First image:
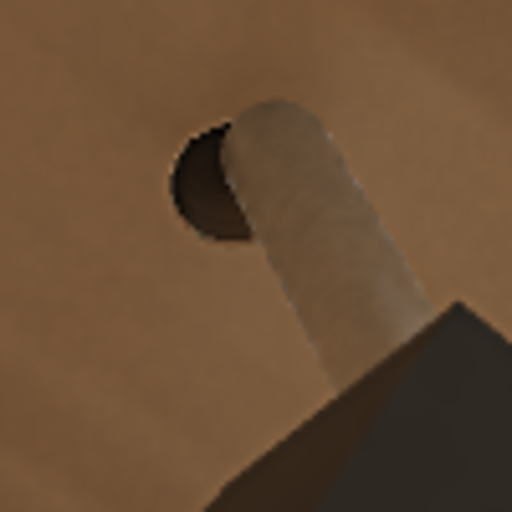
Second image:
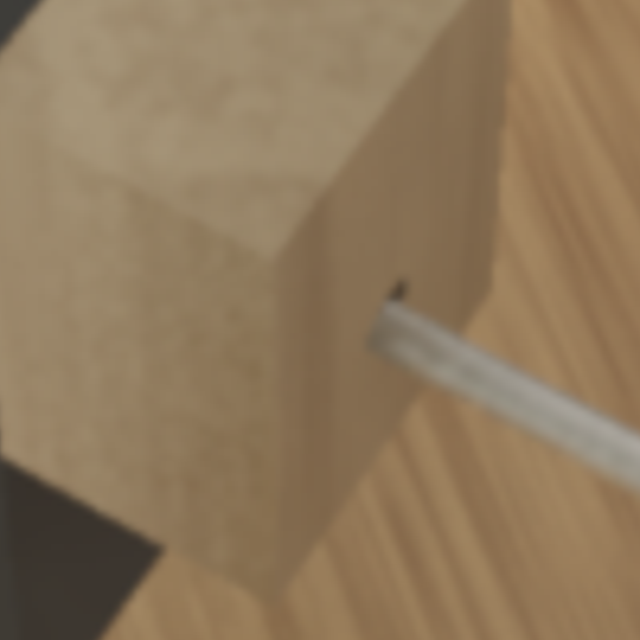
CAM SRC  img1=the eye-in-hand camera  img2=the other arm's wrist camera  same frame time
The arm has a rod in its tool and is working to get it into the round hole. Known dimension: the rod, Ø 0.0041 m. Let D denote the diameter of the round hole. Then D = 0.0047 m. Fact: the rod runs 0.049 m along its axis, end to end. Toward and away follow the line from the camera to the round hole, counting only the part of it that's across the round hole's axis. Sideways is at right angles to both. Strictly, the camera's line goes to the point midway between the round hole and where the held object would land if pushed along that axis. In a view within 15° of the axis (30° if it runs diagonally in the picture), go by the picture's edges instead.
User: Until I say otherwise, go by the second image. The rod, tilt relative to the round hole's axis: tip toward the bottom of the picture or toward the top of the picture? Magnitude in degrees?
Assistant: 0°

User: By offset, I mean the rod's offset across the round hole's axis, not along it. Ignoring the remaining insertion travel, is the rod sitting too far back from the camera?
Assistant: No.

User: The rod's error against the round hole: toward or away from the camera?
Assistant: Toward

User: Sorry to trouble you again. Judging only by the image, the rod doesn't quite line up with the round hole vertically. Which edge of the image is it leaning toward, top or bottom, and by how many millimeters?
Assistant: Bottom, 1 mm

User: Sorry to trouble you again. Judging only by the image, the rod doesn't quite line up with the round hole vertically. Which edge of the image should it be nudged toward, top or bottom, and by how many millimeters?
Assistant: Top, 1 mm

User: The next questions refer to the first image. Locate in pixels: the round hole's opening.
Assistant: (235, 184)

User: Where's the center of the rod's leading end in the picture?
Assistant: (275, 153)

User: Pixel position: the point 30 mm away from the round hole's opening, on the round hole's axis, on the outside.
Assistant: (386, 504)

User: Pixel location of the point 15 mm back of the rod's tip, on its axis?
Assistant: (350, 288)

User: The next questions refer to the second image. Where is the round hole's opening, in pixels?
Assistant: (392, 308)

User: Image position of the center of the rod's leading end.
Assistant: (380, 325)

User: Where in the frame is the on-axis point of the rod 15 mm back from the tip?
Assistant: (558, 421)

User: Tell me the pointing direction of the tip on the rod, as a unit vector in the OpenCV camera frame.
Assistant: [-0.86, -0.40, 0.31]

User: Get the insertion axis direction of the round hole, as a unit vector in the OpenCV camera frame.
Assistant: [-0.86, -0.40, 0.31]

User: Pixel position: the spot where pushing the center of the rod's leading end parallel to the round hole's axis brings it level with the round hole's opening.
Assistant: (378, 324)

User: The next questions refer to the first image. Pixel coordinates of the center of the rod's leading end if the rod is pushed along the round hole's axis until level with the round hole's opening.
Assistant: (275, 151)
